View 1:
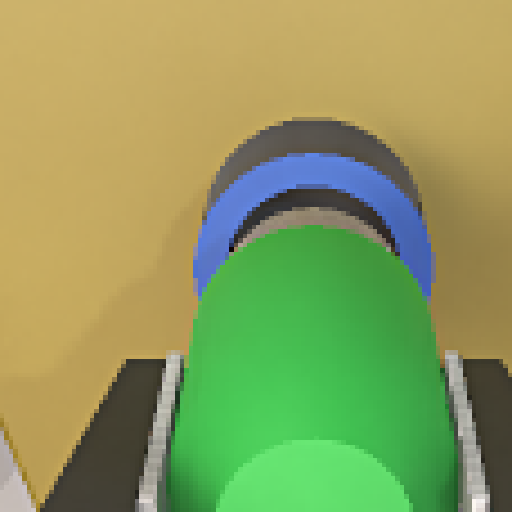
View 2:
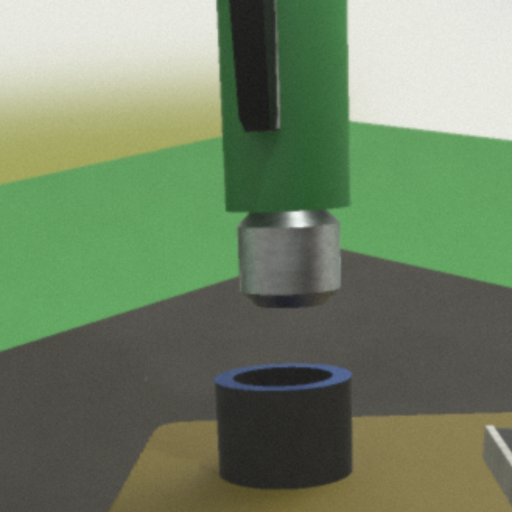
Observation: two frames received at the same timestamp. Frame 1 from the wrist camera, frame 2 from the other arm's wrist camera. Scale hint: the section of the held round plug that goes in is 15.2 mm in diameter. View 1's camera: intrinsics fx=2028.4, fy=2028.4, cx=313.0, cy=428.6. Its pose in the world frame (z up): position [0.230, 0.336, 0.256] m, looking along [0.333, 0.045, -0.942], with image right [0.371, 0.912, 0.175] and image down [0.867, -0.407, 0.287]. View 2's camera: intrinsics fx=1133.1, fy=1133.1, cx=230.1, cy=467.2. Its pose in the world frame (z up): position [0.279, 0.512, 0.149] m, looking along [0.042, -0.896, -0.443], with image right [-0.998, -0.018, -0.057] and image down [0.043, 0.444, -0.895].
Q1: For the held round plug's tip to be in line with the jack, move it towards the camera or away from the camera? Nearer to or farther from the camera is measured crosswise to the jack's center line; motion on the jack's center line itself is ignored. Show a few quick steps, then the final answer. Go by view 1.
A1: View 1: tip at [312, 289], jack at [313, 271]
View 2: tip at [290, 303], jack at [282, 376]
Let g be the gap along the axis, d the offset away from view 1's camera, and s the offset to the right in view 1
s ≈ -0.1 mm
In view 1 it looks 1.5 mm out along the axis: 0.28 g + 0.96 d = 1.5
In view 2 it looks 10.9 mm out along the axis: 0.98 g + 0.07 d - 0.18 s = 10.9
Solving: g = 11.2 mm, d = -1.7 mm
=> away

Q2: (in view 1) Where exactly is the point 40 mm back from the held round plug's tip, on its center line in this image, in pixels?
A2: [313, 467]

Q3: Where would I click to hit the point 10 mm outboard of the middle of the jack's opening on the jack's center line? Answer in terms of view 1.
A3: [313, 304]

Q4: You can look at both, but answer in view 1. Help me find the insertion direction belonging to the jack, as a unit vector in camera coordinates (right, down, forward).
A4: [0.00, -0.35, 0.94]

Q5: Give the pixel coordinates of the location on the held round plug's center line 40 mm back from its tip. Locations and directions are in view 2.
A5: [282, 19]

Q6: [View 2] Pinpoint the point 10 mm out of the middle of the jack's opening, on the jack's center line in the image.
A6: [280, 311]

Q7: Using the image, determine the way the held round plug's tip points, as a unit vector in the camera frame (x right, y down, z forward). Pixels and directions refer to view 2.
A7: [0.04, 0.96, 0.27]

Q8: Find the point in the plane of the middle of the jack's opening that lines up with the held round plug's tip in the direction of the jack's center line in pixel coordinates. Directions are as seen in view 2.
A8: [292, 376]

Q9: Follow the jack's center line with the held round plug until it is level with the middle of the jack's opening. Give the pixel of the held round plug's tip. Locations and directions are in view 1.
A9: [312, 253]

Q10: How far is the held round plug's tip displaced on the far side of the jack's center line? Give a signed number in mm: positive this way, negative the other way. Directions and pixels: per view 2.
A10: -0.5
